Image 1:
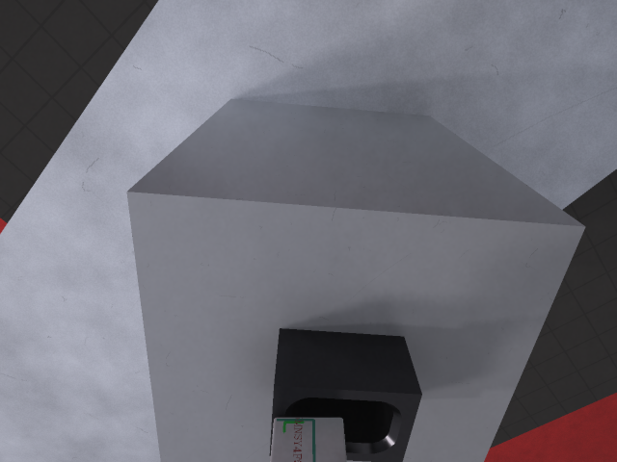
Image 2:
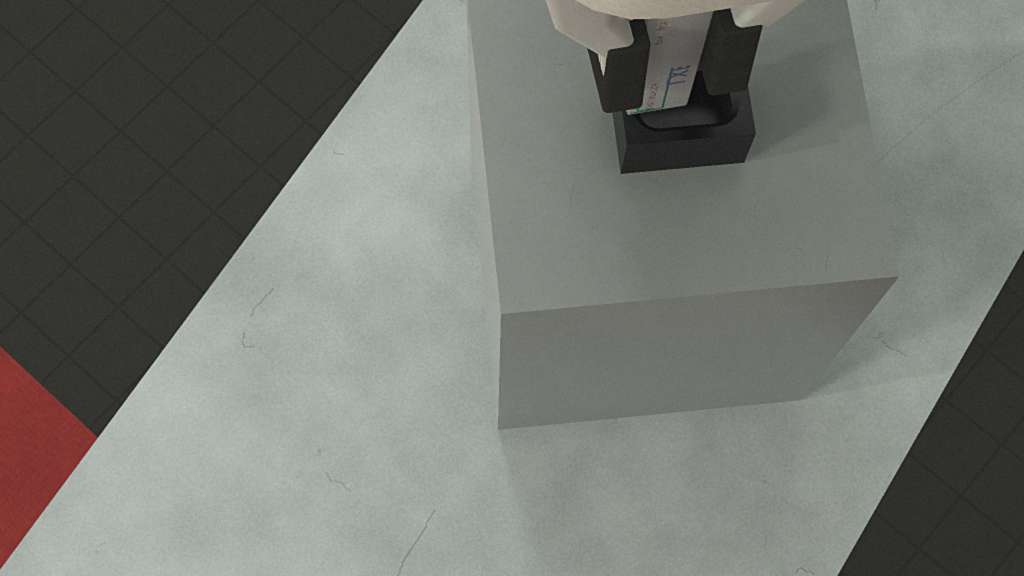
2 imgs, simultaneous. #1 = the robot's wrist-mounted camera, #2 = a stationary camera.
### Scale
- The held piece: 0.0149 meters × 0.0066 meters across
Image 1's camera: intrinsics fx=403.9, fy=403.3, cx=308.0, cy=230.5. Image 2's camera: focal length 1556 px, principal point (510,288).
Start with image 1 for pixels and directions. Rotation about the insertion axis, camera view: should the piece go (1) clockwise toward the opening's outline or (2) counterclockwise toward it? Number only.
1
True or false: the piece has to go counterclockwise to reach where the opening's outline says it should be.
False.
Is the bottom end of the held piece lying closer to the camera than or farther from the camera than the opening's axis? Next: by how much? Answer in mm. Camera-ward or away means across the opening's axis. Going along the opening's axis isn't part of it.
1 mm closer
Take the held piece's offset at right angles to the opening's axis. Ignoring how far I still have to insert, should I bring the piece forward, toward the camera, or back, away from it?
I should bring it back.
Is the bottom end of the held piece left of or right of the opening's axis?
left
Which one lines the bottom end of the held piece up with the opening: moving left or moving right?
right
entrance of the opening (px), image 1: (342,426)
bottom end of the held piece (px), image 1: (308,425)
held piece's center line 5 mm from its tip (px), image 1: (308,446)
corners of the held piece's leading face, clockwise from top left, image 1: (276,417), (340,417), (339,433), (277,433)
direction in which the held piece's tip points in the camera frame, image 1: [0.00, -0.45, 0.89]
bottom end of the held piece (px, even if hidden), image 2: (654,98)
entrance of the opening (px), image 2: (684,96)
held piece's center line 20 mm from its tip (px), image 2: (663,61)
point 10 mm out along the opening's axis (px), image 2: (690,77)
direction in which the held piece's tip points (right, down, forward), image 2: [-0.01, 0.31, 0.95]
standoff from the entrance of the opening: 0 mm
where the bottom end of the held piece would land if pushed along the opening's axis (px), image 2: (654,98)
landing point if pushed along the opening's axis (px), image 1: (308,425)
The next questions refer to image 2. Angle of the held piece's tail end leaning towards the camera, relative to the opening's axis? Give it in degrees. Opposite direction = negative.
0
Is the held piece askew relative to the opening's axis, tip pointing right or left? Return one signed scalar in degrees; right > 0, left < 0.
0
